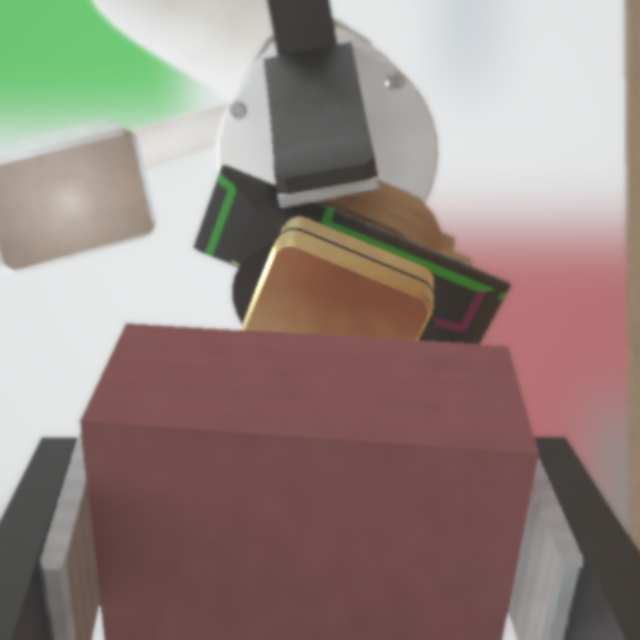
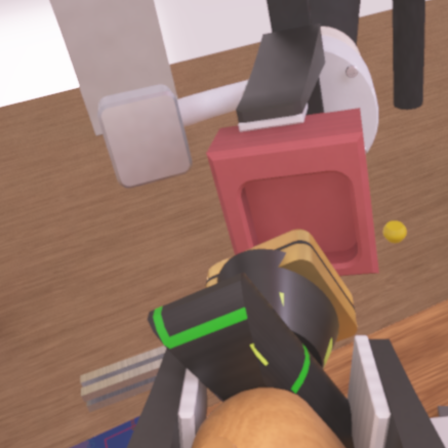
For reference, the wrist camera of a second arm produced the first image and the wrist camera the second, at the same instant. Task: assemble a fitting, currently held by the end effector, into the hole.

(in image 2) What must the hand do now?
Swing the fitting's rear end 6.2° left and 4.3° towards the camera, pivoting on its tip. Roll it 18.5° clockwise, as seen from its rear end. Shift the fitting 2.5 mm right. Then guide it straight in.
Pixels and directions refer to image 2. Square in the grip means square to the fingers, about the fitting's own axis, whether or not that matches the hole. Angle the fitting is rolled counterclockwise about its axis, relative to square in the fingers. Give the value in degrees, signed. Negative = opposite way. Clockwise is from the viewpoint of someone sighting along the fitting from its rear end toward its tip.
31.6
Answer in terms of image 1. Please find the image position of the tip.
(326, 338)
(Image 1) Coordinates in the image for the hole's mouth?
(327, 466)
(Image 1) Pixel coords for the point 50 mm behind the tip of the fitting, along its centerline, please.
(360, 216)
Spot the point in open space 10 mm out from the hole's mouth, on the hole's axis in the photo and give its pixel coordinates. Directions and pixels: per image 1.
(329, 411)
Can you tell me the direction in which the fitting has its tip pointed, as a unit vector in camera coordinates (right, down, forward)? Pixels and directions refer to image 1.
[-0.18, 0.34, -0.92]
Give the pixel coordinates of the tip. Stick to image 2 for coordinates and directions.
(281, 282)
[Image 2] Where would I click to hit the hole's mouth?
(300, 225)
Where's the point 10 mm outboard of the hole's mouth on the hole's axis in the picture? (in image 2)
(297, 249)
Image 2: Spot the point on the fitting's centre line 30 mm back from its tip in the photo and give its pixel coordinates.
(281, 413)
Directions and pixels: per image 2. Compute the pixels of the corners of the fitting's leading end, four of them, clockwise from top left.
(207, 267), (303, 225), (352, 296), (262, 330)
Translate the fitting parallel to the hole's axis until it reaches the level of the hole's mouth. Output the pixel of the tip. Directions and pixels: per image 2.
(290, 223)
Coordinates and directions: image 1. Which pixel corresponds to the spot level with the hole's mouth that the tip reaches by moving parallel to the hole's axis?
(319, 450)
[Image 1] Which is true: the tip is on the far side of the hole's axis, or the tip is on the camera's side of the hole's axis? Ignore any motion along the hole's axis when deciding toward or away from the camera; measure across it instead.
camera's side
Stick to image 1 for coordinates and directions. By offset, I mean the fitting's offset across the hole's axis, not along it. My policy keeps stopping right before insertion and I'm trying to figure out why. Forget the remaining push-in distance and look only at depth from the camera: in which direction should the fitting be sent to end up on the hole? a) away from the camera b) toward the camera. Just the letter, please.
a
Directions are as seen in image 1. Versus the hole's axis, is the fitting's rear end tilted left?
no
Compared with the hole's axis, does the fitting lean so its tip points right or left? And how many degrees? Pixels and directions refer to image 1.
left, 5.9°
